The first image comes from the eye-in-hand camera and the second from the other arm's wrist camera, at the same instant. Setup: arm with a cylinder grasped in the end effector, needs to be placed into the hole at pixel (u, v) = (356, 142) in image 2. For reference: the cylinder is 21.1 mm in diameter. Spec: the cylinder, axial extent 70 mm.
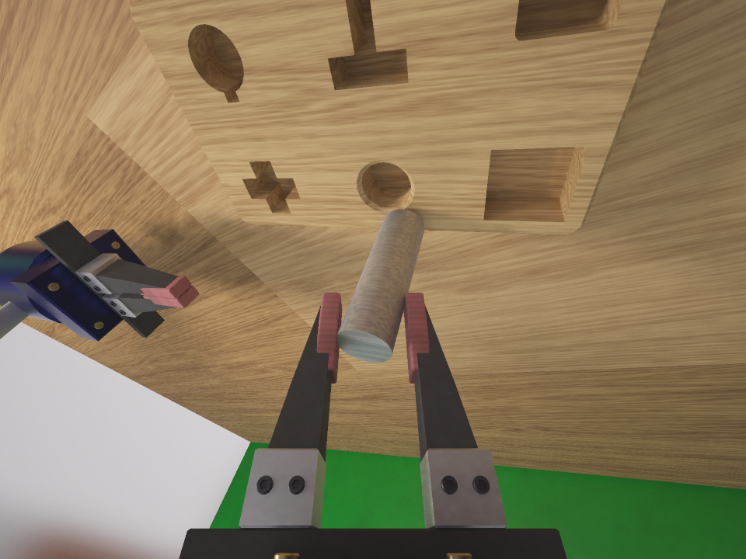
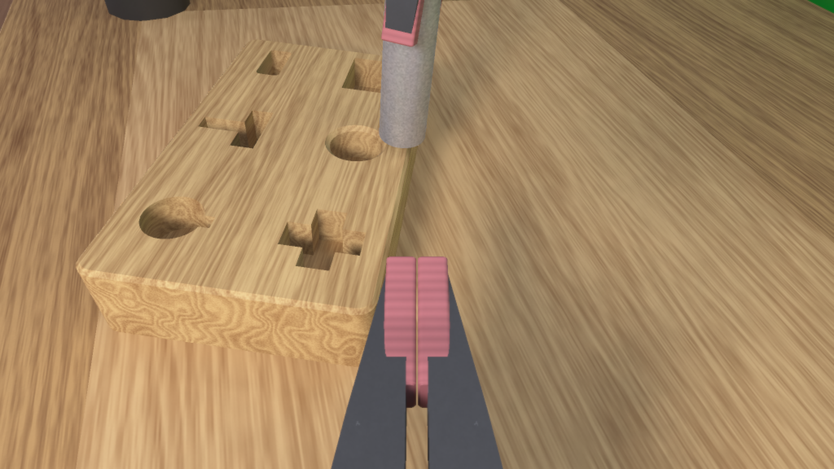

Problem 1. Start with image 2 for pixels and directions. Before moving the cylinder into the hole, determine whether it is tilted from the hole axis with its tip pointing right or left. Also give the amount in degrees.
0°

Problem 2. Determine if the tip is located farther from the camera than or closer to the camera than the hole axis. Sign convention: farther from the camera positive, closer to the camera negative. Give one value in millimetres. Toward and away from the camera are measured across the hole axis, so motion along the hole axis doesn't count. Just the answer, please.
4

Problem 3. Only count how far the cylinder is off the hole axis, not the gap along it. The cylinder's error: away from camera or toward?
Away from the camera.
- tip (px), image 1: x=403, y=226
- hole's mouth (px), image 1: x=385, y=188
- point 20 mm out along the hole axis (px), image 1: x=374, y=213
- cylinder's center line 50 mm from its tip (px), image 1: x=377, y=304
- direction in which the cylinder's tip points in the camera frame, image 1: [0.27, -0.73, 0.64]
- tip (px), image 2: x=402, y=134
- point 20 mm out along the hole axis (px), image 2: x=355, y=103
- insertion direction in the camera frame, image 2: [-0.08, 0.70, 0.71]
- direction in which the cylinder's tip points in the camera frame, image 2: [-0.09, 0.69, 0.72]
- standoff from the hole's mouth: 3 mm
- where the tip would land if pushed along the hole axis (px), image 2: x=401, y=138
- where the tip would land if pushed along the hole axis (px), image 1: x=404, y=223
